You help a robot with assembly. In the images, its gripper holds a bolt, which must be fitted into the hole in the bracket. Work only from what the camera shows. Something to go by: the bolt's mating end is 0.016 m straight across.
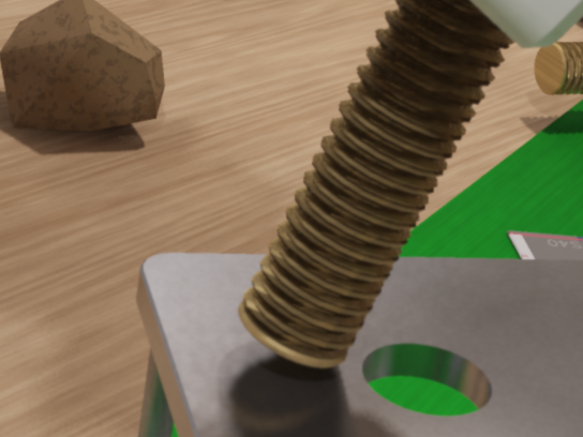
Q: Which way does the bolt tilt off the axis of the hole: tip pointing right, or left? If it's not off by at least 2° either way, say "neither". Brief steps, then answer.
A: Tip at (290, 334)
30 mm back along its center line: (393, 136)
If it were straight, that would be at (329, 123)
The difference has a component of 64.5 px right
At about 8.13 px/mm, that's 64.5 / 8.13 = 7.9 mm
Its rear end leans asin(7.9 / 30) = 15° that way, so its tip points left
Answer: left
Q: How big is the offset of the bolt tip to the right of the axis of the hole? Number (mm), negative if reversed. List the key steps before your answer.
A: Tip at (290, 334), hole at (427, 378)
Gap along the axis ≈ 3.7 mm
Pushed straight in, it lands at (286, 359)
Its miss has a component of 142.1 px left
Scale that way ≈ 7.62 px/mm
Offset = 142.1 / 7.62 = 18.6 mm
Answer: -18.6
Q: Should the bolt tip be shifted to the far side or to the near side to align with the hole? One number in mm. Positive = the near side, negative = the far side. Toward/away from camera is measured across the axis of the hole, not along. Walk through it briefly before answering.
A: Tip at (290, 334), hole at (427, 378)
Gap along the axis ≈ 3.7 mm
Pushed straight in, it lands at (286, 359)
Its miss has a component of 9.8 px to the near side
Scale that way ≈ 3.93 px/mm
Offset = 9.8 / 3.93 = 2.5 mm
Answer: -2.5
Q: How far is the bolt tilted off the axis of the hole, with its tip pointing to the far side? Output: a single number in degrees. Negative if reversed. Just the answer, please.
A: -7
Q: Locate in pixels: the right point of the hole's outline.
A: (492, 391)
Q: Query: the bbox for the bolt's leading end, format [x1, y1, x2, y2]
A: [239, 303, 340, 367]
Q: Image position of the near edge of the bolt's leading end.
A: (284, 357)
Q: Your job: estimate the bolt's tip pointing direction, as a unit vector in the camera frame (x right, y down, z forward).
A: [-0.44, 0.85, 0.28]
